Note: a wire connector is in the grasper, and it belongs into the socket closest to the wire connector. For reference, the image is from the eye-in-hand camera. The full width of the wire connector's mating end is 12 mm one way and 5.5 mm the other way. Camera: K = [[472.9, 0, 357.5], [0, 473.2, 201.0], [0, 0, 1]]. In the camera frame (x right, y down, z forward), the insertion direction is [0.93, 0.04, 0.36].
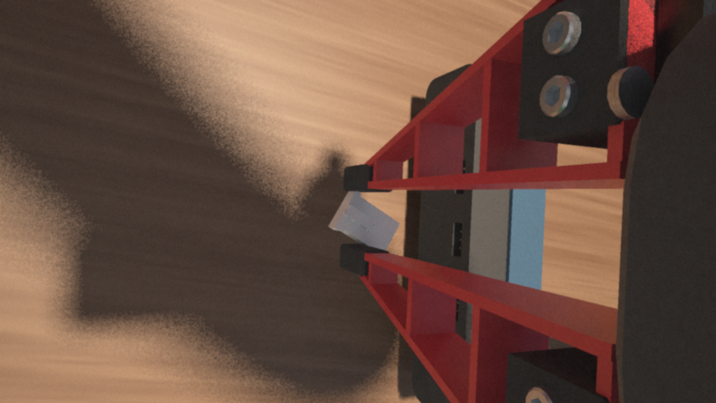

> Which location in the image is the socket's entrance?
(457, 239)
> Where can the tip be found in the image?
(388, 238)
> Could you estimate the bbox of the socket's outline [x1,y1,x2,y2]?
[451, 222, 462, 257]
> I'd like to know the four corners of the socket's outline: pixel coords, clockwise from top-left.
(453, 222), (462, 223), (460, 257), (451, 255)
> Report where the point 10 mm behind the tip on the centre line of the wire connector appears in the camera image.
(364, 223)
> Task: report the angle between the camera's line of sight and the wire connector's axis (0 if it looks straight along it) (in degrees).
64
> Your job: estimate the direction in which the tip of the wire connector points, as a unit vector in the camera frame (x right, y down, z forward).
[0.78, 0.52, 0.34]
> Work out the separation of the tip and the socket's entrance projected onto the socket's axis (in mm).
29.4
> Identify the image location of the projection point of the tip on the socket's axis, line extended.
(382, 238)
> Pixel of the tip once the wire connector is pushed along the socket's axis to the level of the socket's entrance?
(464, 240)
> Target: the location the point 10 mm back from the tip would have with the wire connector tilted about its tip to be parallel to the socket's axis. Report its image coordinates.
(359, 238)
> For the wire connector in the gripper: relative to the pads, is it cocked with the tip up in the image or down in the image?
Down
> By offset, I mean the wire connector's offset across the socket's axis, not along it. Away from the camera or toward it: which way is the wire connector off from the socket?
toward
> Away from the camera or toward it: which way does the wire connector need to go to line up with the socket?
away
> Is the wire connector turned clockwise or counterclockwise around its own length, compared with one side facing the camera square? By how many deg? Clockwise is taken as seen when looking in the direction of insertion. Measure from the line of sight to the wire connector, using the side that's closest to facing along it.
9° counterclockwise
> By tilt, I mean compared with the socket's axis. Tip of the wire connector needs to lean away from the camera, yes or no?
No
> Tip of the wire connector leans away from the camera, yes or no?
Yes
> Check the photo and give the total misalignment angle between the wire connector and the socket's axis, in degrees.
29
